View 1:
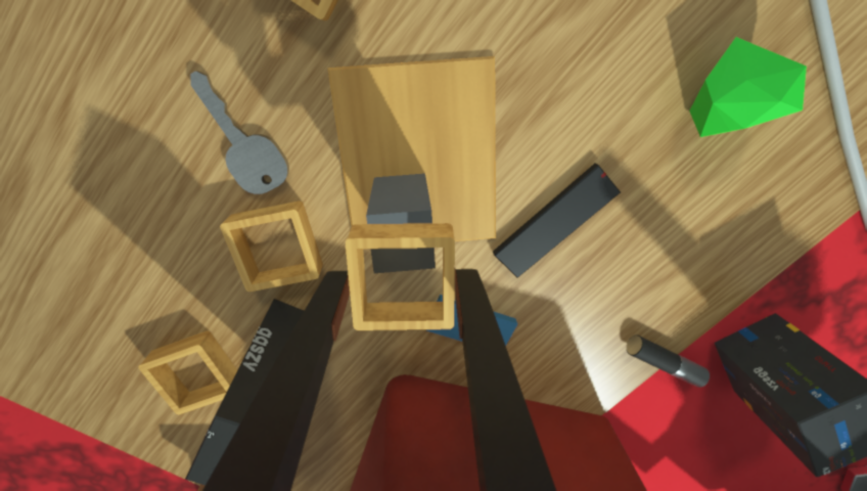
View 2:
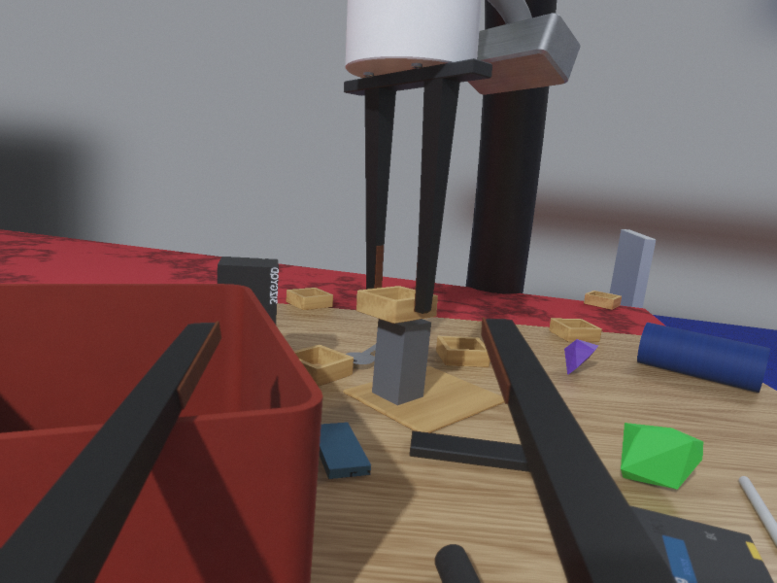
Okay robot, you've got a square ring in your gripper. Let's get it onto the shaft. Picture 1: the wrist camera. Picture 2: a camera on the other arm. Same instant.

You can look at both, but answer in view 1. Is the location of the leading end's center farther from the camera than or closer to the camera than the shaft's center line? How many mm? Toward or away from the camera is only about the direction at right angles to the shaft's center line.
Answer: 7 mm farther
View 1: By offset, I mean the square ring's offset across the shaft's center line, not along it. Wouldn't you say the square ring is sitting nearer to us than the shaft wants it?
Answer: No
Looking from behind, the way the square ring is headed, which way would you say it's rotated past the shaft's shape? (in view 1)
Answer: Clockwise.
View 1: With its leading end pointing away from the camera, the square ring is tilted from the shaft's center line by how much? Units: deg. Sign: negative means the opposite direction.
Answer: -1
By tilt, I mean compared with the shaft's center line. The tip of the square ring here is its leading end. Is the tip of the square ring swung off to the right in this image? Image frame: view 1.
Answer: Yes.
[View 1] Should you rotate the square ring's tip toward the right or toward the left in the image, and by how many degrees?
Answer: Toward the left, 3°
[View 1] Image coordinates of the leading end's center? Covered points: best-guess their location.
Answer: (403, 268)
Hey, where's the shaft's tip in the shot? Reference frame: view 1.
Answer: (402, 242)
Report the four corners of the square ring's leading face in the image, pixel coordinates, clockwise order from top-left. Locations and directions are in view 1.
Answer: (350, 224), (452, 222), (451, 309), (358, 310)
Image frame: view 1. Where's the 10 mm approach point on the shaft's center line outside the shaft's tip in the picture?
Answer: (401, 256)
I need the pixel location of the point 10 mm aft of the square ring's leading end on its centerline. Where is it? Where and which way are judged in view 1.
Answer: (402, 284)
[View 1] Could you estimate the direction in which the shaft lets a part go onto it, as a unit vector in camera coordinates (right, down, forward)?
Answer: [-0.06, -0.41, 0.91]
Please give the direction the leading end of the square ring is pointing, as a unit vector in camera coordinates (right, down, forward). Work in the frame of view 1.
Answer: [-0.02, -0.42, 0.91]
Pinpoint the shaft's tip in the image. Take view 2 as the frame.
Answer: (404, 319)
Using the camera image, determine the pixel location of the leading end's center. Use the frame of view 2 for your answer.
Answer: (396, 313)
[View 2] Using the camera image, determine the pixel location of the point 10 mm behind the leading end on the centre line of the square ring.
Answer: (397, 294)
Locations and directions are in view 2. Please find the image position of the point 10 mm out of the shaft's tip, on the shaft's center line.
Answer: (406, 301)
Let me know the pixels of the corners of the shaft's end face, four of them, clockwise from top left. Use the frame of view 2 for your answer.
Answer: (378, 317), (404, 312), (431, 322), (405, 327)
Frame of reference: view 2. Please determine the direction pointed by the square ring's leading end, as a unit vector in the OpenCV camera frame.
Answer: [-0.05, 0.98, 0.19]
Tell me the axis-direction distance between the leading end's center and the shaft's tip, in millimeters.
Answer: 4
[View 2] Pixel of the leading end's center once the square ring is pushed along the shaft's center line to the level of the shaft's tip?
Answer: (395, 321)
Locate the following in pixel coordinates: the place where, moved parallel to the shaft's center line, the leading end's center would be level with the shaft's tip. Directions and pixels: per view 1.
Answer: (403, 262)
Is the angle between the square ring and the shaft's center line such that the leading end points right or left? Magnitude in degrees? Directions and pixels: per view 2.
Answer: 2 deg right
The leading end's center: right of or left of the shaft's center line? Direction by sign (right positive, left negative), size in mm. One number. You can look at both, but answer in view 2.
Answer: -5
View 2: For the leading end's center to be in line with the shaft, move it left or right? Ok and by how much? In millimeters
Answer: 5 mm right
